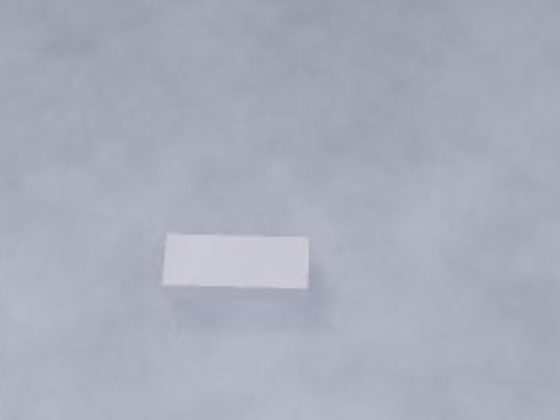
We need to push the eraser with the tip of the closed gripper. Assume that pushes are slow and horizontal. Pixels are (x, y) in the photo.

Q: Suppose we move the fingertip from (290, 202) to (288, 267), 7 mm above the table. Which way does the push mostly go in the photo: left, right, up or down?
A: down

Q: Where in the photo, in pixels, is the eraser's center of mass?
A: (236, 268)

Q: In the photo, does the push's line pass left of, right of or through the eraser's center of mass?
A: Right of it

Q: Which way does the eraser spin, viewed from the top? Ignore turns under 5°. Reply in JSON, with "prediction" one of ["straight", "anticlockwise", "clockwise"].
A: {"prediction": "clockwise"}
